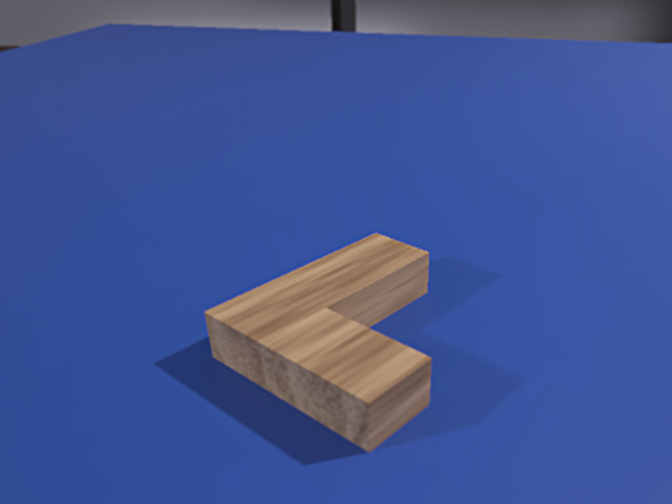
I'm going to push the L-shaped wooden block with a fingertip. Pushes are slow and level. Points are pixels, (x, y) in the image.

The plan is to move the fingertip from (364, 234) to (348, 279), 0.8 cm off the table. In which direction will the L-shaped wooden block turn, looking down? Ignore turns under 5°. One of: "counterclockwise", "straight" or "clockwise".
clockwise
